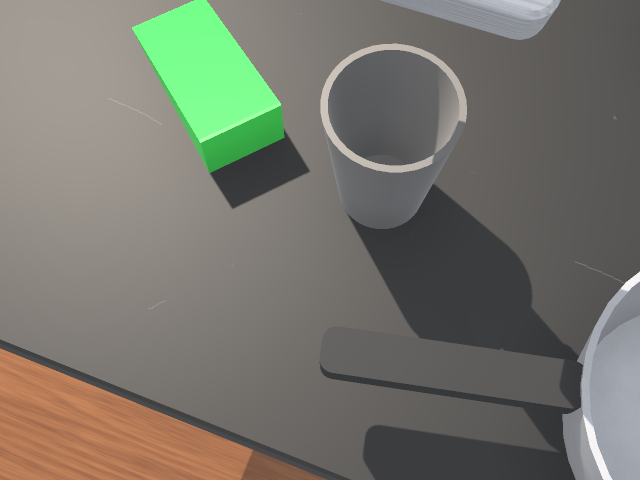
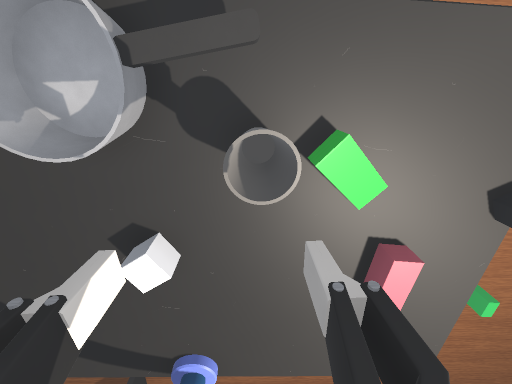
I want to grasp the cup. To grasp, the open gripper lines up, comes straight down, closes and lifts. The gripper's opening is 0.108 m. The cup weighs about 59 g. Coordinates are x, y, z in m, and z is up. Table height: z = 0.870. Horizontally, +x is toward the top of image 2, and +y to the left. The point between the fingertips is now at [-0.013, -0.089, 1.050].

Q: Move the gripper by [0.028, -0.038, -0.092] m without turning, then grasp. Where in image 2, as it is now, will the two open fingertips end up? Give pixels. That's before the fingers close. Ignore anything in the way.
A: [207, 172] and [324, 167]

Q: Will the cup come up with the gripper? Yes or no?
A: Yes
